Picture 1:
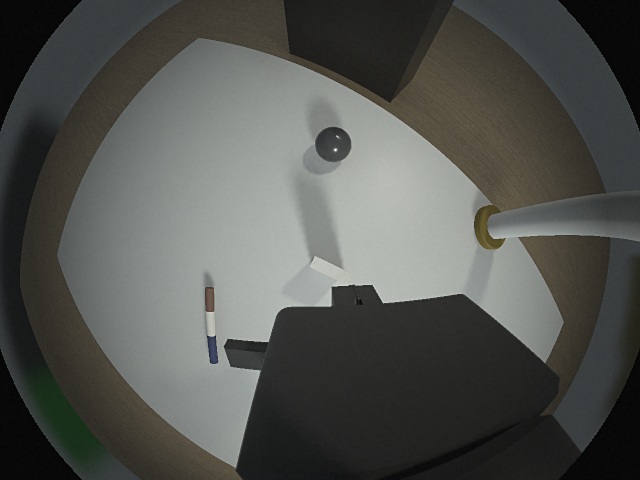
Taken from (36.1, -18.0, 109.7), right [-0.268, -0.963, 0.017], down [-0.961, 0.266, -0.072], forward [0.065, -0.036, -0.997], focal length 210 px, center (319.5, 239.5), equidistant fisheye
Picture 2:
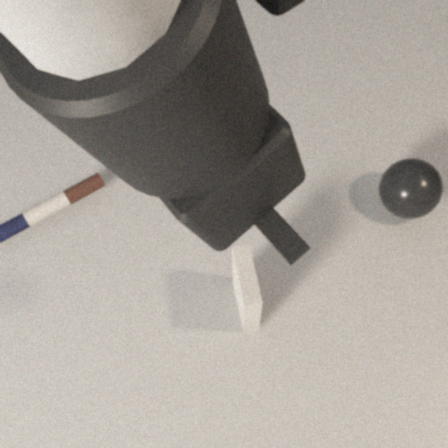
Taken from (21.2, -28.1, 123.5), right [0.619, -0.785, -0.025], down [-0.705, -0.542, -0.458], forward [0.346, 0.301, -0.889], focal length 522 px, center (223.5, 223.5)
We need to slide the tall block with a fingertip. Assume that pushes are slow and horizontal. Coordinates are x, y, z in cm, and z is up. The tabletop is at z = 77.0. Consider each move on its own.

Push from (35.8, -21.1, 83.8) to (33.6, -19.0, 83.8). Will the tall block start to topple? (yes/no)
yes

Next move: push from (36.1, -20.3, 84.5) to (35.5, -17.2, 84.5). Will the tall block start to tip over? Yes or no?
Yes
